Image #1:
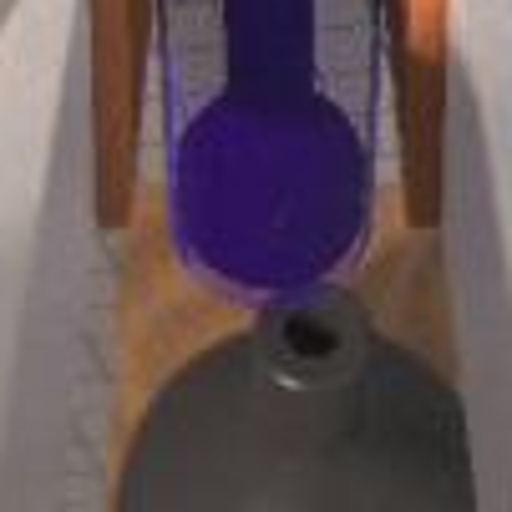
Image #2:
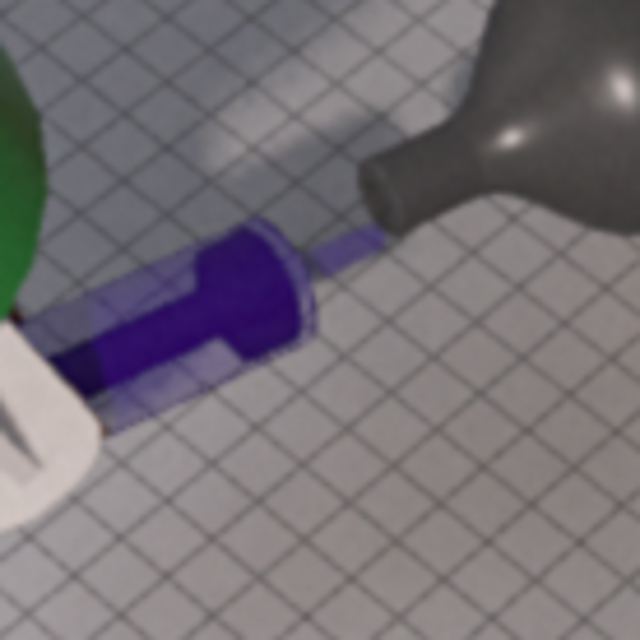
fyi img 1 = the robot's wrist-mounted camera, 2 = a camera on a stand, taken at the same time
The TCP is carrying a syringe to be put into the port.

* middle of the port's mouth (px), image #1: (312, 331)
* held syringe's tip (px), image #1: (271, 299)
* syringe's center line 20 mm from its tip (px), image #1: (270, 174)
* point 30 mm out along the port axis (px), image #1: (317, 127)
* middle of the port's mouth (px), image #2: (377, 199)
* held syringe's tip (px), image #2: (377, 235)
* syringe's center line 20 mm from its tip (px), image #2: (238, 299)
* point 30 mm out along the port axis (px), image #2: (168, 300)
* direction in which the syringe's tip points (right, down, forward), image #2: [0.85, -0.40, 0.35]
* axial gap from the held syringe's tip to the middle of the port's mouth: 2.3 mm
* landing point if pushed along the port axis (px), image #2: (393, 228)
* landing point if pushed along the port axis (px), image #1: (271, 313)

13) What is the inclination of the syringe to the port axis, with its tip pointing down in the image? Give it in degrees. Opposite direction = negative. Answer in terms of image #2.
1

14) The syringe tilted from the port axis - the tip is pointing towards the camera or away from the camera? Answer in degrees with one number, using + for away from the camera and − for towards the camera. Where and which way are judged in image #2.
2

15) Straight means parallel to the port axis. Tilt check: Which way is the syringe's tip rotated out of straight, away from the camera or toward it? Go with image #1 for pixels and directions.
The tip is rotated 2° away from the camera.
